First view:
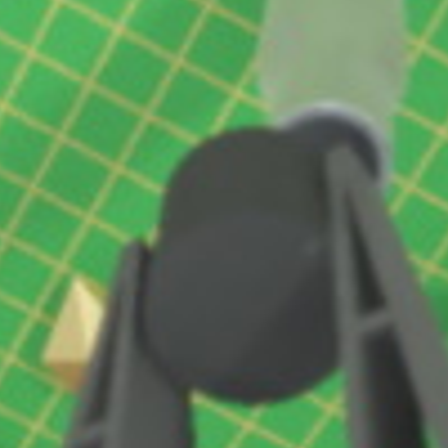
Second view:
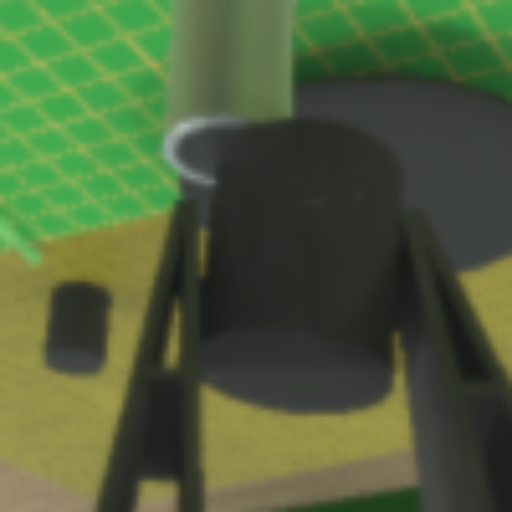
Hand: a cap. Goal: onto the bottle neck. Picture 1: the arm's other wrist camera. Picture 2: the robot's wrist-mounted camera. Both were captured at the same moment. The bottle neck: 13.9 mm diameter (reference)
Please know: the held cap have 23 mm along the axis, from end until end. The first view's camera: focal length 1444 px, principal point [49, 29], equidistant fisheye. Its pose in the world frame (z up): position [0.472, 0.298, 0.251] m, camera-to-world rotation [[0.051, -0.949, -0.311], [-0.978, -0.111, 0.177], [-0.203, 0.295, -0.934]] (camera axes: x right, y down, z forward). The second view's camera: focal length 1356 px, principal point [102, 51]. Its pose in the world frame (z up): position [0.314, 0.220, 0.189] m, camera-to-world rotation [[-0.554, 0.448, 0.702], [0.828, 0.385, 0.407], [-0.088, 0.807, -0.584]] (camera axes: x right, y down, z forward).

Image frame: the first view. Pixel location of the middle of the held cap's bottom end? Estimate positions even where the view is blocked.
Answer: [254, 213]
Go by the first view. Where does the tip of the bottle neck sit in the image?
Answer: [326, 167]
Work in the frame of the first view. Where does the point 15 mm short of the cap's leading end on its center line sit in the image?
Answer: [253, 273]
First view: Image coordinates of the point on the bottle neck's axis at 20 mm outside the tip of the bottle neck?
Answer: [320, 251]
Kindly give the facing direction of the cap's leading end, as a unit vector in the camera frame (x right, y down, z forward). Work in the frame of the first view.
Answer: [0.14, -0.26, 0.96]
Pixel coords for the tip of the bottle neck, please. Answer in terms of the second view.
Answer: [226, 154]
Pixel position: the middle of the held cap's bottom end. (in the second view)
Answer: [309, 168]
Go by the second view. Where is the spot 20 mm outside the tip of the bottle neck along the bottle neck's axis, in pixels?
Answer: [219, 326]
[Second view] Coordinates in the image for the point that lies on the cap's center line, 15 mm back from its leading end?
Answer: [297, 296]
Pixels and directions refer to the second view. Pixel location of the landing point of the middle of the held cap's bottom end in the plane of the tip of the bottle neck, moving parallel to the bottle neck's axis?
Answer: [309, 156]
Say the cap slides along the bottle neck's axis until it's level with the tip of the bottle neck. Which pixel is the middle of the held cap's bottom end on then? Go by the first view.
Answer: [255, 207]
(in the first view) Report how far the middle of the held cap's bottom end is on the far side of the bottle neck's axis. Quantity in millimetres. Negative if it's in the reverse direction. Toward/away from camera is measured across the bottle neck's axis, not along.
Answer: 5.5
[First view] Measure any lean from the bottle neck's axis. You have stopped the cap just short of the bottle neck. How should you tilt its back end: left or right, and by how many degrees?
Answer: Left, 4°
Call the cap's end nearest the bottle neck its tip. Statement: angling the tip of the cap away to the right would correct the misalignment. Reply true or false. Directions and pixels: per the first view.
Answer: true
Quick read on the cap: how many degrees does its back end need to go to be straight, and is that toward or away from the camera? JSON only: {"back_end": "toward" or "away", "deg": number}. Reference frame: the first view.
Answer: {"back_end": "away", "deg": 2}
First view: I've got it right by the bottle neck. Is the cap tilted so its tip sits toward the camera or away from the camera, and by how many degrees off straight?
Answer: Tip away from the camera, 2°
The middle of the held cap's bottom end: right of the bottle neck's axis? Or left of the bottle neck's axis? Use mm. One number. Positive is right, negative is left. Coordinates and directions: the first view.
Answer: -6.9
